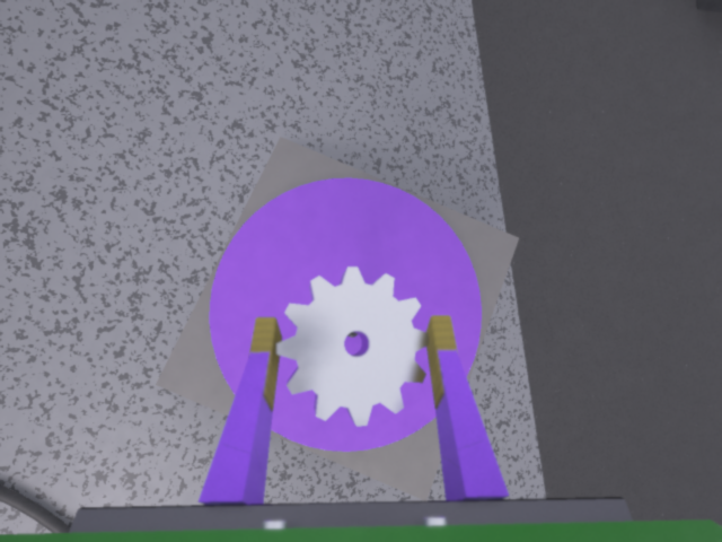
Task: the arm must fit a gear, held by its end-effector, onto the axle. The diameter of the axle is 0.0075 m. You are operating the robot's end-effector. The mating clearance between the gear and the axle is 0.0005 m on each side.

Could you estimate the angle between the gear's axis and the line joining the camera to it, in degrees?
8.1

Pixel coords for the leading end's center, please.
(350, 343)

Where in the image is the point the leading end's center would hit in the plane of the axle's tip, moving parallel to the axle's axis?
(346, 339)

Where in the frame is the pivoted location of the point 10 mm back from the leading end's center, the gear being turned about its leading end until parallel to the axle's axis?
(351, 343)

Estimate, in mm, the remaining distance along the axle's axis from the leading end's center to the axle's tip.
Can't tell exactly when looking along the axis: probably 55 to 77 mm. A side view would help.

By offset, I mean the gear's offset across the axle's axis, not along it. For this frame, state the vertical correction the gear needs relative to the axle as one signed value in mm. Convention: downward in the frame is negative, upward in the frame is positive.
+5.0 mm

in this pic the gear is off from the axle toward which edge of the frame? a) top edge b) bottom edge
b

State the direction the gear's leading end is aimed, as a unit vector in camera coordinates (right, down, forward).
[-0.17, 0.17, 0.97]

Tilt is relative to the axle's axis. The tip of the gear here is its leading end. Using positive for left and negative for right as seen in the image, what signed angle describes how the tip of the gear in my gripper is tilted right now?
6.1°

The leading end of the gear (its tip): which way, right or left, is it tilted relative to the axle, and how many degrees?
Left, 6.1°

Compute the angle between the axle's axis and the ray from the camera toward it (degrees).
2.3

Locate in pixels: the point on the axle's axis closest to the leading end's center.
(359, 329)
